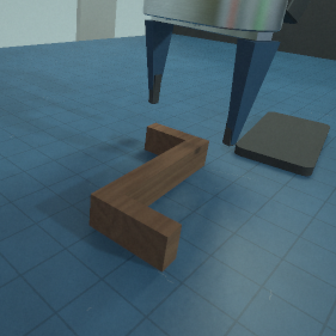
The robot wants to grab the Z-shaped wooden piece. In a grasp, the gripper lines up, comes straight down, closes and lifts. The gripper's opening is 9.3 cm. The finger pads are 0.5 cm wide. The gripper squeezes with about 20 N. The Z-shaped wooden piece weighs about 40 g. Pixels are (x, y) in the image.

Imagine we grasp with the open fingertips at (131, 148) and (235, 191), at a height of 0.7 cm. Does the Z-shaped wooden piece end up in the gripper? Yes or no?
Yes
